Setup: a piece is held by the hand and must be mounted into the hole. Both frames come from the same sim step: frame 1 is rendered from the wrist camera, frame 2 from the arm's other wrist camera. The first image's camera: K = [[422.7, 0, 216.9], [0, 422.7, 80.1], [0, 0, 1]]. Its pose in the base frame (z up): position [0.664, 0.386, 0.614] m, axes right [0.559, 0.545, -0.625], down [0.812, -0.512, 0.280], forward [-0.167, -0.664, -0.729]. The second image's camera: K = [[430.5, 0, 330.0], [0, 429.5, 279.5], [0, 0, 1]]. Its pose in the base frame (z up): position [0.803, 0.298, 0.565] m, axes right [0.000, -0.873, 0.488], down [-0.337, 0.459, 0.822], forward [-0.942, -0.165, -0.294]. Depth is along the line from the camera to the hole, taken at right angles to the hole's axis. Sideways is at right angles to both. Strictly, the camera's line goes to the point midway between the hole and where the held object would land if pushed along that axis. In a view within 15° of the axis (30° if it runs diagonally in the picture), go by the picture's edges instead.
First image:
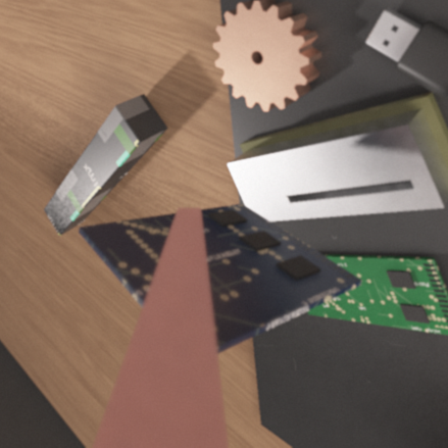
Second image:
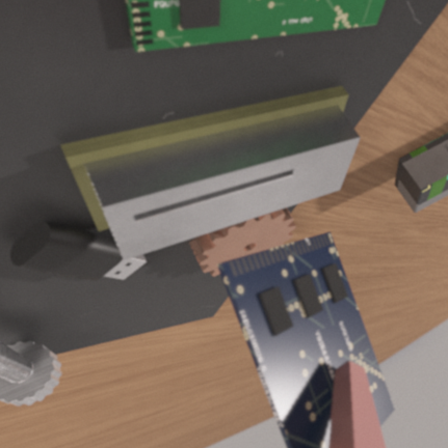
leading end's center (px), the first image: (294, 239)
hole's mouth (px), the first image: (343, 193)
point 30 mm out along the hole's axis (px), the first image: (300, 242)
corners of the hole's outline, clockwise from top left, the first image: (286, 196), (410, 180), (414, 189), (289, 203)
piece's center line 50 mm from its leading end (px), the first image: (167, 272)
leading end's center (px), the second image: (282, 245)
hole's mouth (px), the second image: (220, 193)
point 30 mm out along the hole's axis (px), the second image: (266, 279)
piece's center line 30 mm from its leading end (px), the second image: (320, 346)
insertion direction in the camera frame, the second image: [-0.49, -0.82, 0.29]
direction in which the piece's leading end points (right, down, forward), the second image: [-0.34, -0.94, -0.06]
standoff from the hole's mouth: 23 mm
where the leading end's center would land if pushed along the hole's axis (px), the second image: (245, 180)
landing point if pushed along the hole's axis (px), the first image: (327, 202)
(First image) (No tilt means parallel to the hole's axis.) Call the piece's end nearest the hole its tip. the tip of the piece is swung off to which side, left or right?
right
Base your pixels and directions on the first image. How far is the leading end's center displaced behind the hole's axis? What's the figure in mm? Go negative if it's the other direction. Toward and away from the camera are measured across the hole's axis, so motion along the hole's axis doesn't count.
8
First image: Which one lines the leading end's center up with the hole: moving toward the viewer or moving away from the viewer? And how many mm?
toward, 8 mm
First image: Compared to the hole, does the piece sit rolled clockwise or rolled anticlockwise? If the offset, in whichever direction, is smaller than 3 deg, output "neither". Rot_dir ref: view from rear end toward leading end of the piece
clockwise
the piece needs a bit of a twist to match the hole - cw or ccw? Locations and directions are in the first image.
ccw
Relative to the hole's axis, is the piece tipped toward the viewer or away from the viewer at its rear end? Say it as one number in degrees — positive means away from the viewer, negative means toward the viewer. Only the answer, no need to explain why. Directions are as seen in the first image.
-14
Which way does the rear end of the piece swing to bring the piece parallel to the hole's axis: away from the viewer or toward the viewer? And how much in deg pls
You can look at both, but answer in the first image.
away, 14 deg
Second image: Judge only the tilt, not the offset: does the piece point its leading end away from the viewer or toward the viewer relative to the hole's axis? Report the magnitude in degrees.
toward, 21 deg
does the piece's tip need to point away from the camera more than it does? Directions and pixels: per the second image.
yes
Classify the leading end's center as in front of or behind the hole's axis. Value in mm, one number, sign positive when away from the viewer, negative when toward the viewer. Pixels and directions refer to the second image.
0
